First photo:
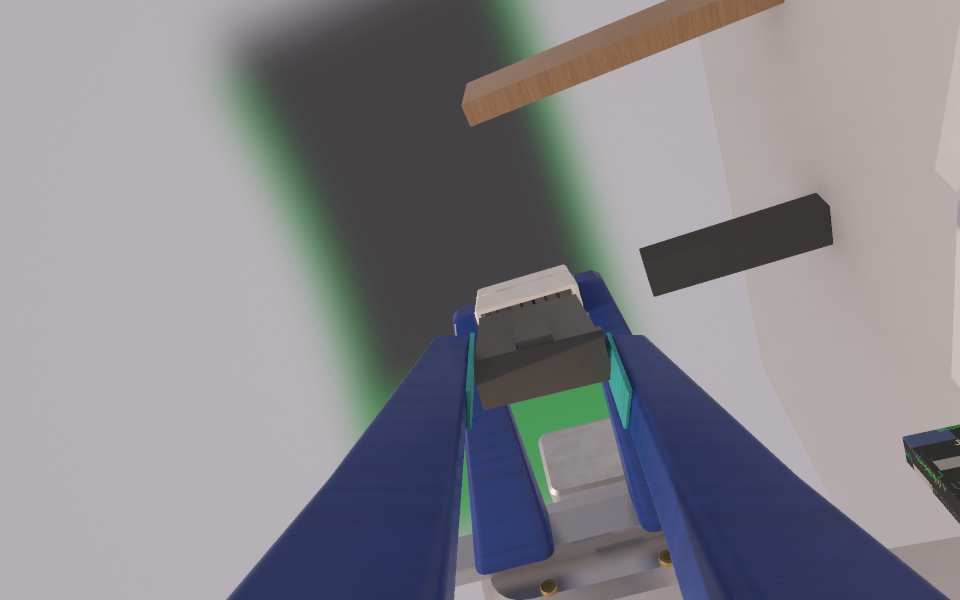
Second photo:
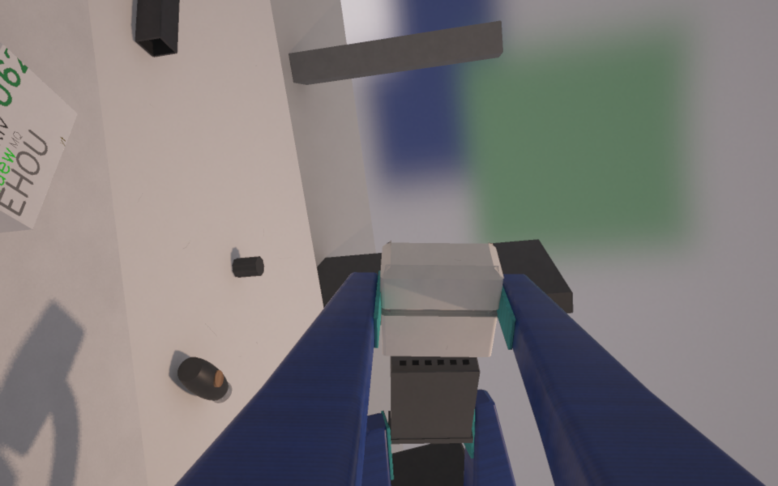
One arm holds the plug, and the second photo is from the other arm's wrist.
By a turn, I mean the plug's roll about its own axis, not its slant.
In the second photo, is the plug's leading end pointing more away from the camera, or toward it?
toward
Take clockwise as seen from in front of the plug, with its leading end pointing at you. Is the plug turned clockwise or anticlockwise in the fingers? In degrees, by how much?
clockwise, 14 deg
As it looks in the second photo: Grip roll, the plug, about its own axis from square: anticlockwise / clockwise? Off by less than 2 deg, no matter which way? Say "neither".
clockwise
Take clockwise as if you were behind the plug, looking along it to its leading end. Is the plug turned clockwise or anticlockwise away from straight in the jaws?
anticlockwise
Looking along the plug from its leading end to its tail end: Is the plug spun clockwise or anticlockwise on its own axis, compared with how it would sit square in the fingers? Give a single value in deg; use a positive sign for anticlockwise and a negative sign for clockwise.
-14
